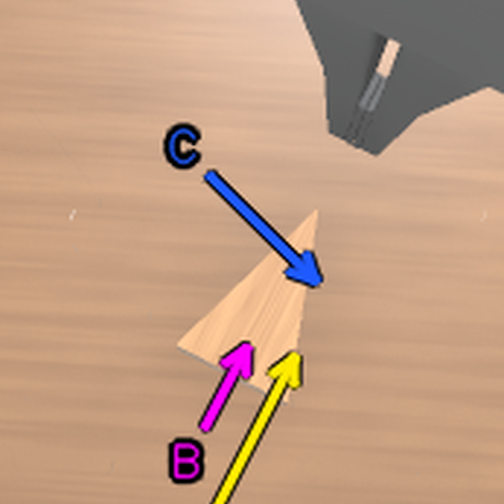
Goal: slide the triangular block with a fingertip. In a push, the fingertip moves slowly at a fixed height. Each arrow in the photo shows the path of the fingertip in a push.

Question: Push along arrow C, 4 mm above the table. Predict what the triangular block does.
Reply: It slides, and turns clockwise by about 40° (seen from above).
